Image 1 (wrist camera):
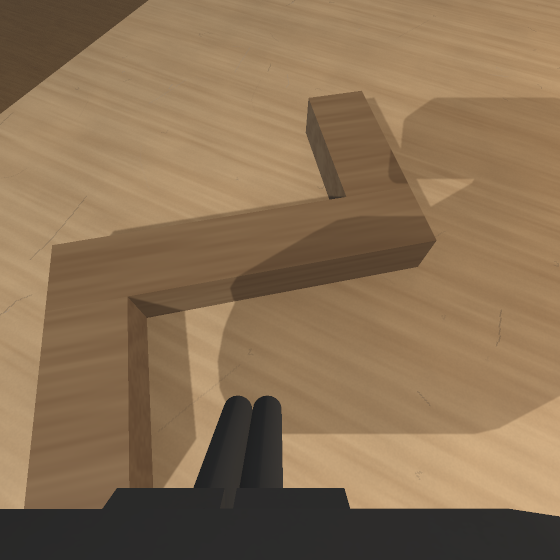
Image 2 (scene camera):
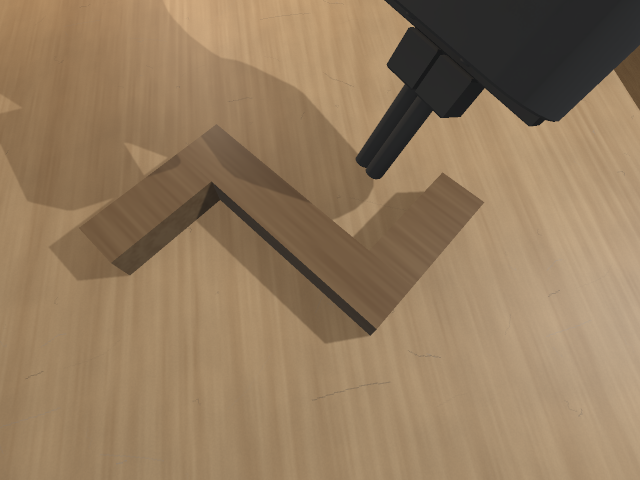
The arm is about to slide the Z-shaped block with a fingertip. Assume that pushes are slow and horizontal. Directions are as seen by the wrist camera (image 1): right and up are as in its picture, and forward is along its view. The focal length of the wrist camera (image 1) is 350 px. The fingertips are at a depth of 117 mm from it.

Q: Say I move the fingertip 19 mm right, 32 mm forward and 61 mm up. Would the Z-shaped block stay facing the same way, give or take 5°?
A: No

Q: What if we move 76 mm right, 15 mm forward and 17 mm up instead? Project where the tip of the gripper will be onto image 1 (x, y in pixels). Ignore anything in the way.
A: (457, 354)

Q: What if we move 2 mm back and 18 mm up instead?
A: (252, 362)
